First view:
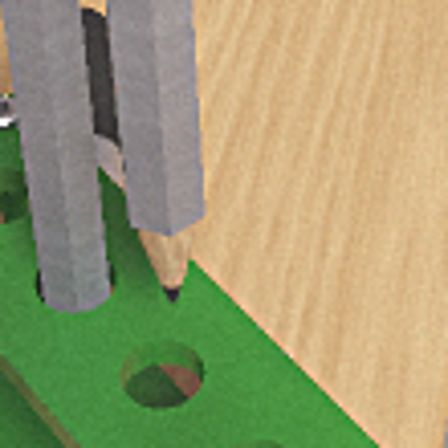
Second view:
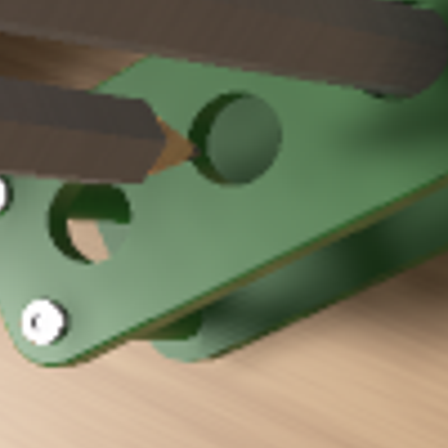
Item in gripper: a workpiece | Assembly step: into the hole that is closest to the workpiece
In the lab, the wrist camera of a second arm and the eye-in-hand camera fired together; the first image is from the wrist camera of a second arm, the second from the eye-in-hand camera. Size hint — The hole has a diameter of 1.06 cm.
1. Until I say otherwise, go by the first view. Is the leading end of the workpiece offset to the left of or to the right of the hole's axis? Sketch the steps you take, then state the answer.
Leading end at (173, 300), hole at (162, 373)
Gap along the axis ≈ 12.0 mm
Pushed straight in, it lands at (177, 361)
Its miss has a component of 15.7 px to the right
Scale that way ≈ 8.05 px/mm
Offset = 15.7 / 8.05 = 2.0 mm
Answer: right
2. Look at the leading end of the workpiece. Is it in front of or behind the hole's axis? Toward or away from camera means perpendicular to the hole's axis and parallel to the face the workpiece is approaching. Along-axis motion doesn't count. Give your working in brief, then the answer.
The first view: leading end at (173, 300), hole at (162, 373)
The second view: leading end at (196, 152), hole at (234, 139)
Let g be the gap along the axis, d the offset away from the first view's camera, and s the offset to the right in the first view
s ≈ 2.0 mm
In the first view it looks 8.5 mm out along the axis: 0.6 g + 0.8 d - 0.01 s = 8.5
In the second view it looks 3.5 mm out along the axis: 0.43 g - 0.9 d - 0.04 s = 3.5
Solving: g = 11.9 mm, d = 1.7 mm
Answer: behind
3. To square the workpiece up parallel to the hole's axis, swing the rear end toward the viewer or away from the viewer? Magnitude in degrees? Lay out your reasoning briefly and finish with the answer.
Leading end at (173, 300)
30 mm back along its center line: (158, 121)
If it were straight, that would be at (162, 123)
The difference has a component of 3.0 px away from the viewer
At about 6.57 px/mm, that's 3.0 / 6.57 = 0.5 mm
Its rear end leans asin(0.5 / 30) = 1° that way, so its leading end points toward the viewer
Answer: 1° toward
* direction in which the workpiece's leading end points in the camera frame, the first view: [0.02, 0.72, 0.69]
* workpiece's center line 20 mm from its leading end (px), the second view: (106, 140)
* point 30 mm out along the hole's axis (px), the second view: (99, 123)
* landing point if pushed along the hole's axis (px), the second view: (246, 157)
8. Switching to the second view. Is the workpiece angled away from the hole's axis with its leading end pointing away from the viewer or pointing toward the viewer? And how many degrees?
1° away
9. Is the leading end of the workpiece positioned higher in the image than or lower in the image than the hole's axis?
lower
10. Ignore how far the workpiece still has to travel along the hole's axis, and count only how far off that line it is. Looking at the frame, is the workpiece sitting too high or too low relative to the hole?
Too low
